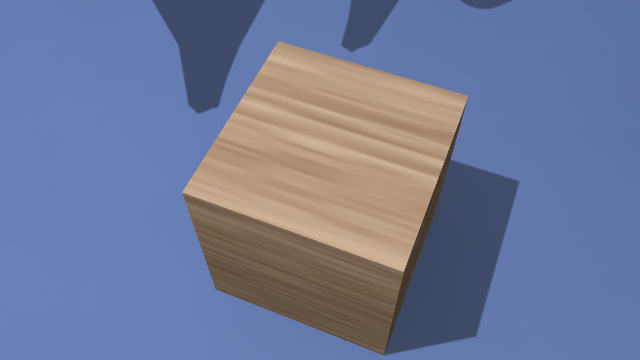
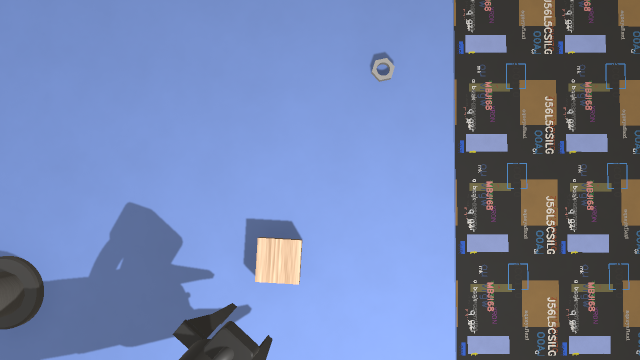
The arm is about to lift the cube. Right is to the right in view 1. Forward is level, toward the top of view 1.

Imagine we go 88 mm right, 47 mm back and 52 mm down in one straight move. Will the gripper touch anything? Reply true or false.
true
